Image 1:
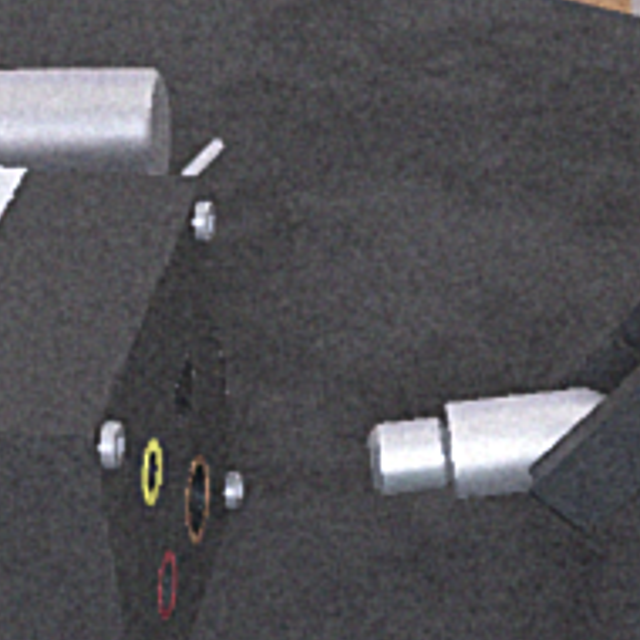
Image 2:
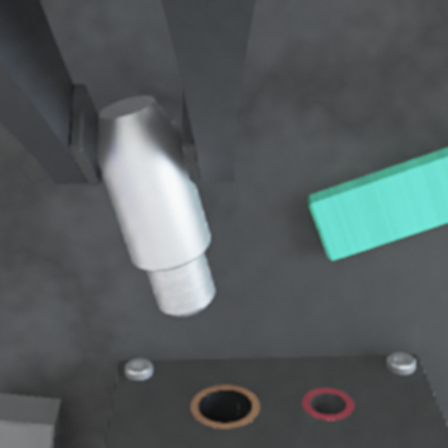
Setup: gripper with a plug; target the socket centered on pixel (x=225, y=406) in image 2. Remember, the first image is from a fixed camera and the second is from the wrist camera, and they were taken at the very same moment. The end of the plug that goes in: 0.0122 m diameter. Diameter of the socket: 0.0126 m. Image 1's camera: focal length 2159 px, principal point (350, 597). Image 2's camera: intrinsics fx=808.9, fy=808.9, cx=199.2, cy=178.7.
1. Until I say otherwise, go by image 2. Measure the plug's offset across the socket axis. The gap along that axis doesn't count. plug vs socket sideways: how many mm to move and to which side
7.2 mm, right

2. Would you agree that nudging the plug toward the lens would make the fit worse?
Yes

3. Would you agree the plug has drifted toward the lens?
Yes

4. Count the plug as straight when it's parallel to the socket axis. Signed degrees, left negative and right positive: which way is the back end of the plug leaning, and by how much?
-13°

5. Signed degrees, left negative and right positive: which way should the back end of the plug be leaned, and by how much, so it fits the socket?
+13°

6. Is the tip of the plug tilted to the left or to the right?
The tip is tilted to the right.

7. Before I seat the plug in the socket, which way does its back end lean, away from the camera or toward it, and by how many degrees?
Toward the camera, by 2 degrees.
